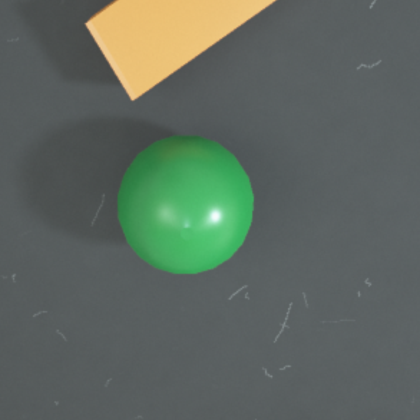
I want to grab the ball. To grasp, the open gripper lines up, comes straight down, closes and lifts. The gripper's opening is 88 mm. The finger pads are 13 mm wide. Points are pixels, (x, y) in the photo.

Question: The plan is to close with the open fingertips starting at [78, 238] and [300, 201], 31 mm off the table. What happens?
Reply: It's held firmly, and lifts cleanly.
